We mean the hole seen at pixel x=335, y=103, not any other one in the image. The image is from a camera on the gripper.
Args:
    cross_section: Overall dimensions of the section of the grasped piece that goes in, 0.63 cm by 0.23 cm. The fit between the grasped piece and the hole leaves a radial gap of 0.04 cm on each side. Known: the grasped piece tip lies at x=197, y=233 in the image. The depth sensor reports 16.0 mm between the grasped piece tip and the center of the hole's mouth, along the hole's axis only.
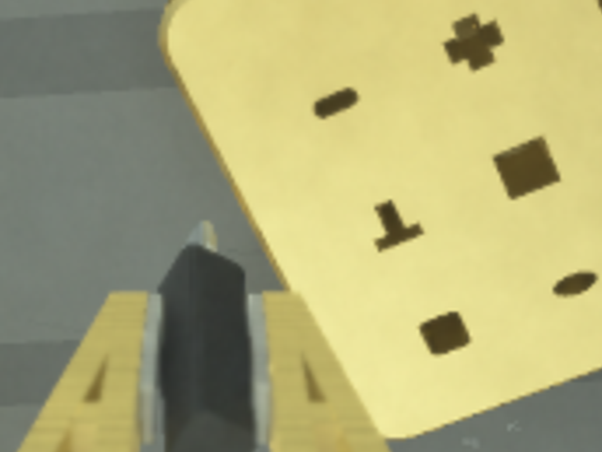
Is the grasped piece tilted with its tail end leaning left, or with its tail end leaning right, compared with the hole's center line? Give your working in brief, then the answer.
Tip at x=197, y=233
30 mm back along its center line: x=204, y=347
If it were straight, that would be at x=181, y=354
The difference has a component of 23.1 px right
At about 9.0 px/mm, that's 23.1 / 9.0 = 2.6 mm
Its tail end leans asin(2.6 / 30) = 5° that way, so its tip points left
=> Right

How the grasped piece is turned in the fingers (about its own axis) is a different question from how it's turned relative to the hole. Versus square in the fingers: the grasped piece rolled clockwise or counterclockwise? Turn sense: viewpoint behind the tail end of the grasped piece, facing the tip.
Clockwise

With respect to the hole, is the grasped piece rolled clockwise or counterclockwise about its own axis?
Counterclockwise

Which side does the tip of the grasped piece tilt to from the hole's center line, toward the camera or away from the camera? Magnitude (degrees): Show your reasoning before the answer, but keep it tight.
Tip at x=197, y=233
30 mm back along its center line: x=204, y=347
If it were straight, that would be at x=181, y=354
The difference has a component of 6.5 px toward the camera
At about 7.76 px/mm, that's 6.5 / 7.76 = 0.8 mm
Its tail end leans asin(0.8 / 30) = 2° that way, so its tip points away from the camera
=> 2° away

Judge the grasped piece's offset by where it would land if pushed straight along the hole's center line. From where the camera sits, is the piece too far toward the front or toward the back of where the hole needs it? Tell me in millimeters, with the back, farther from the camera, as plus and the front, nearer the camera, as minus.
+13.0 mm

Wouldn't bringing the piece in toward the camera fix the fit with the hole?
Yes
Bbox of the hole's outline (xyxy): [312, 87, 358, 118]
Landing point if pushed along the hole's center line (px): x=203, y=185
